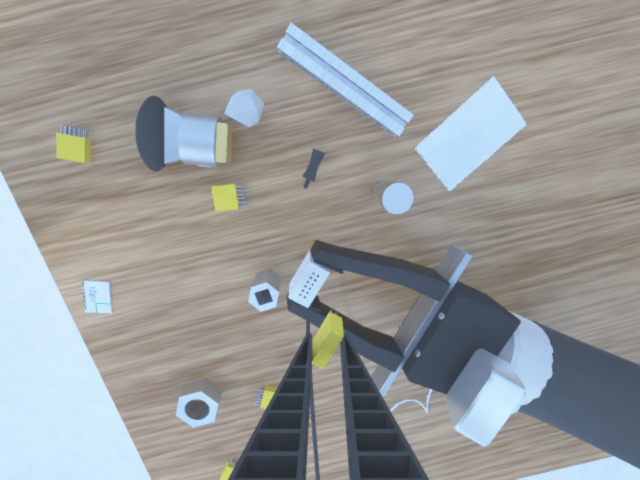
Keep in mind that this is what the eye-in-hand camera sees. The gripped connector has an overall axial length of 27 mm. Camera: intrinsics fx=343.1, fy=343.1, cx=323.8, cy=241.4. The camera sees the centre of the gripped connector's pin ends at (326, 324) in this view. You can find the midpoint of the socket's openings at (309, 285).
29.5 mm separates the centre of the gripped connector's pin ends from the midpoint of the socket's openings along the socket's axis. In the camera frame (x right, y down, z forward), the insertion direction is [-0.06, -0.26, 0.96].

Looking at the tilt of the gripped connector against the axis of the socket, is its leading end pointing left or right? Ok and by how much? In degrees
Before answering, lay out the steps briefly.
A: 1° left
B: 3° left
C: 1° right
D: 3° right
Leading end at (326, 324)
20 mm back along its center line: (326, 342)
If it were straight, that would be at (328, 342)
The difference has a component of 2.3 px left
At about 1.86 px/mm, that's 2.3 / 1.86 = 1.2 mm
Its tail end leans asin(1.2 / 20) = 3° that way, so its leading end points right
Answer: D
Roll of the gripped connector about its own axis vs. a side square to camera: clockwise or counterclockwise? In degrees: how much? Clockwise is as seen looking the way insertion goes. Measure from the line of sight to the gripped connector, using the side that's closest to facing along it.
clockwise, 29°
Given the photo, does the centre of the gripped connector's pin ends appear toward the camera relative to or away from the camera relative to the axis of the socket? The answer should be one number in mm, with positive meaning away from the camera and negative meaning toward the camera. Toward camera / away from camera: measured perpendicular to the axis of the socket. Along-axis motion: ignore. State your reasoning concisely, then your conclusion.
Leading end at (326, 324), socket at (309, 285)
Gap along the axis ≈ 29.5 mm
Pushed straight in, it lands at (323, 302)
Its miss has a component of 18.4 px away from the camera
Scale that way ≈ 1.37 px/mm
Offset = 18.4 / 1.37 = 13.4 mm
Answer: 13.4
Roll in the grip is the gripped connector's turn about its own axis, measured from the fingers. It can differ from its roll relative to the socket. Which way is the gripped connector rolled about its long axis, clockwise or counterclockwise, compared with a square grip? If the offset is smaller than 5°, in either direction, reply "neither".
clockwise
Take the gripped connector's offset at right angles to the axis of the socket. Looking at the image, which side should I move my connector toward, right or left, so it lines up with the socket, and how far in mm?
Left, 8.5 mm
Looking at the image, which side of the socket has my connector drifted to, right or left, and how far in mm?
Right, 8.5 mm
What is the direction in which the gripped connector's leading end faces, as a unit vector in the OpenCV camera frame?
[0.00, -0.27, 0.96]
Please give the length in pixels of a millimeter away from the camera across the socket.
1.4
